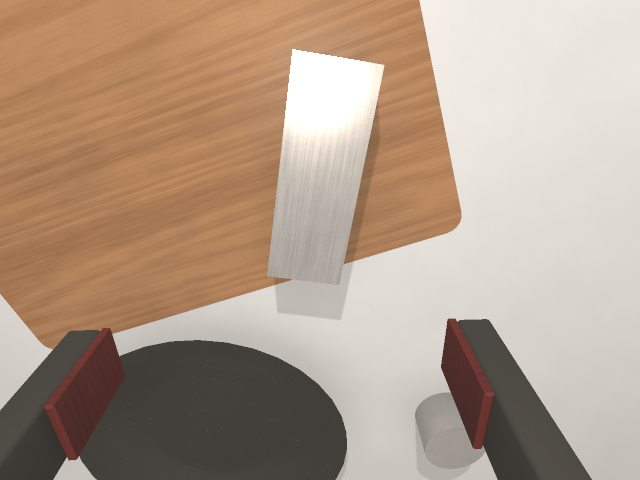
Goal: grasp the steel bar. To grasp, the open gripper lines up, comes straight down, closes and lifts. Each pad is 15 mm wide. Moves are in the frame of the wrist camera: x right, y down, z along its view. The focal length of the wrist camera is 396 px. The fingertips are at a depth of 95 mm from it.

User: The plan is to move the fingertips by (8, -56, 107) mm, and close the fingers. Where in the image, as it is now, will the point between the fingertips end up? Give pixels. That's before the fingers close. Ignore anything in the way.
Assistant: (317, 180)

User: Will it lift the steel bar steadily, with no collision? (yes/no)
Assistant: no

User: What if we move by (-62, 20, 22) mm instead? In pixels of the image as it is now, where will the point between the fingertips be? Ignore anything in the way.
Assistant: (78, 396)

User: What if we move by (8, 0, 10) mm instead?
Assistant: (313, 336)

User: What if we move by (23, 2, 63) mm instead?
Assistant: (353, 308)

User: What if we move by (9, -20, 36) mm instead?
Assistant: (317, 258)
